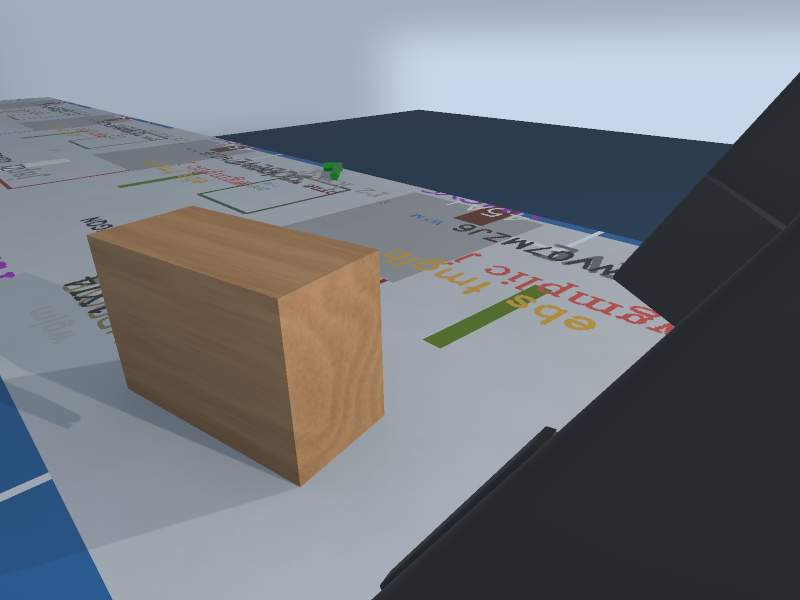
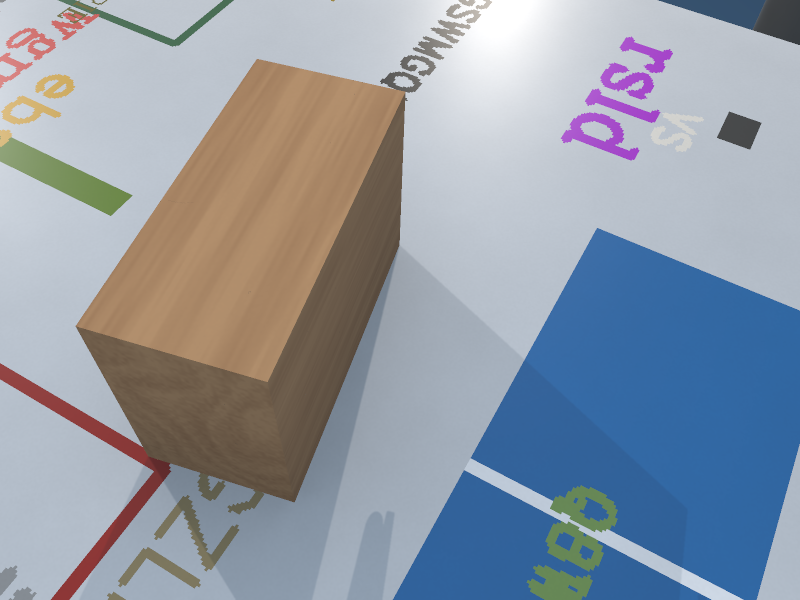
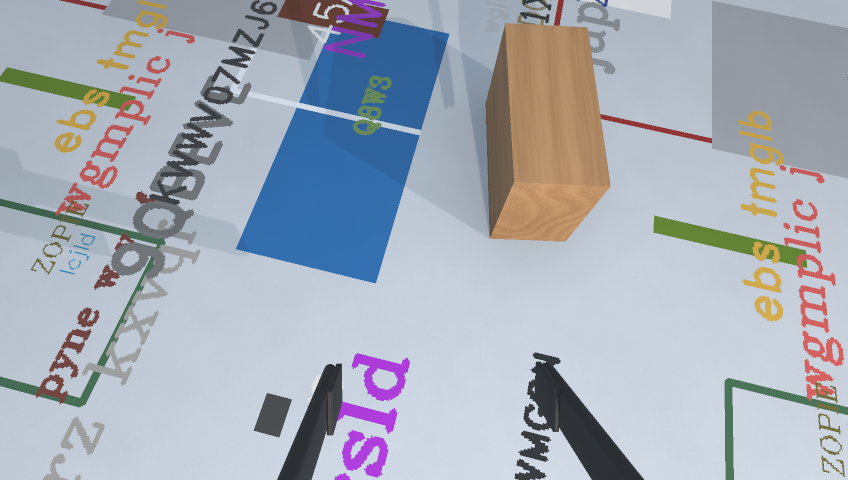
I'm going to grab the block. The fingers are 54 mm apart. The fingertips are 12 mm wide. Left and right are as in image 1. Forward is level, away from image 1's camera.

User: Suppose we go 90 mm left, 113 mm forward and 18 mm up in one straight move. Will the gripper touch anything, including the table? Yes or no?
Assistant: No
